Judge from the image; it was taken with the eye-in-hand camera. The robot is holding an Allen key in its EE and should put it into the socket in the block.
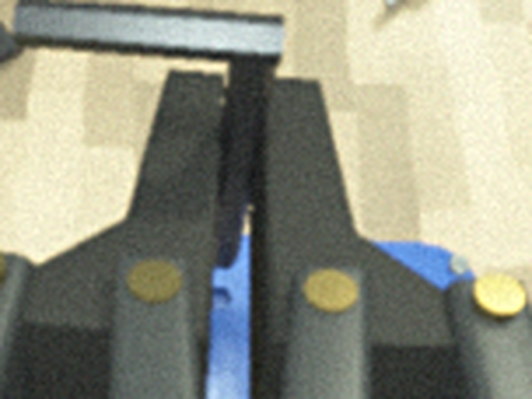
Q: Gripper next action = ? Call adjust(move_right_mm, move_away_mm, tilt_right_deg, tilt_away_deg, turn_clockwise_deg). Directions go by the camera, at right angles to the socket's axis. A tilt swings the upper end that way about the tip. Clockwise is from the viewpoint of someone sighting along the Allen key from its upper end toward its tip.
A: adjust(0.1, 0.0, 0, 0, 0)
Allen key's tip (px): (223, 257)
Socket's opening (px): (219, 297)
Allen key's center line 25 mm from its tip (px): (232, 200)
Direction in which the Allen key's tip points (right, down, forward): [-0.12, 0.53, 0.84]
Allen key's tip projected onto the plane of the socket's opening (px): (218, 297)
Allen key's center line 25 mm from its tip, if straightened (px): (231, 200)
